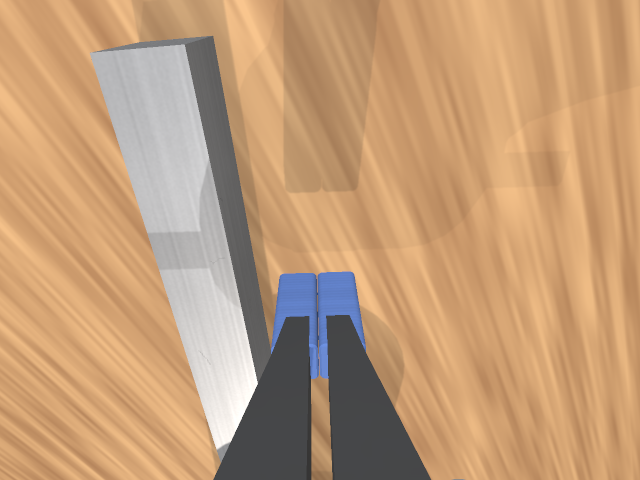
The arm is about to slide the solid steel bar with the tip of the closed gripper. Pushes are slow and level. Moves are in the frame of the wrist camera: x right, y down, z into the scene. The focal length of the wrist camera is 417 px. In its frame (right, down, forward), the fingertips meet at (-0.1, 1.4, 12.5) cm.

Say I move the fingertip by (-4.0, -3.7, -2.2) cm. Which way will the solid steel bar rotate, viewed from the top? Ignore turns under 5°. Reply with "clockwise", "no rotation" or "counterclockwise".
counterclockwise

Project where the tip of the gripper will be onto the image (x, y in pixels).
(154, 149)
